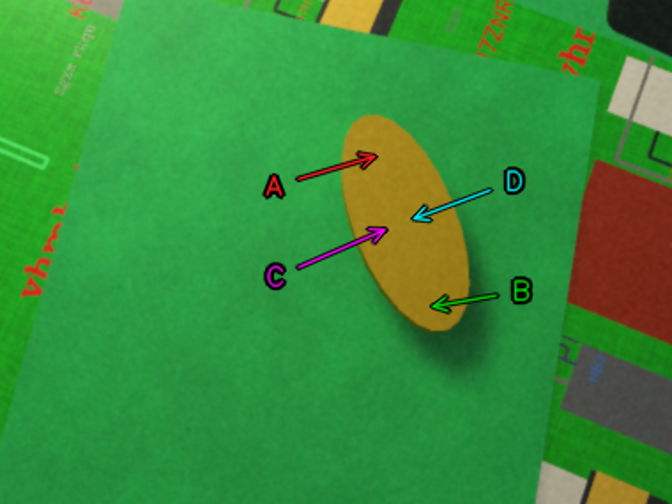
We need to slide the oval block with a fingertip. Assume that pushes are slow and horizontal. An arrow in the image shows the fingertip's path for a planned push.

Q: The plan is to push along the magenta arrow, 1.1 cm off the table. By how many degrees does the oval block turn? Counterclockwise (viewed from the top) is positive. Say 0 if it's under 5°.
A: 0
